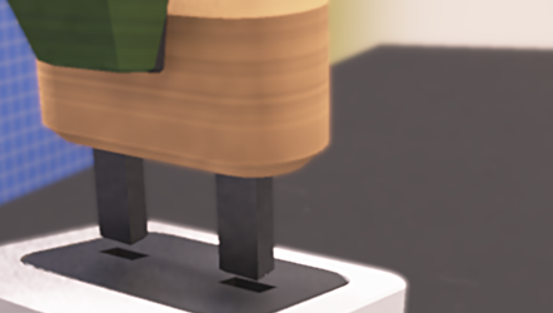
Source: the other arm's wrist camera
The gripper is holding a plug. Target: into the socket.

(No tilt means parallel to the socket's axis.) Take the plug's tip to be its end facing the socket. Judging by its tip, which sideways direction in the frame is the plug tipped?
Right
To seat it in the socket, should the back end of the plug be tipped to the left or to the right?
right
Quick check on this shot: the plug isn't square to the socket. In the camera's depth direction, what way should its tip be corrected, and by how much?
Toward the camera, 11°
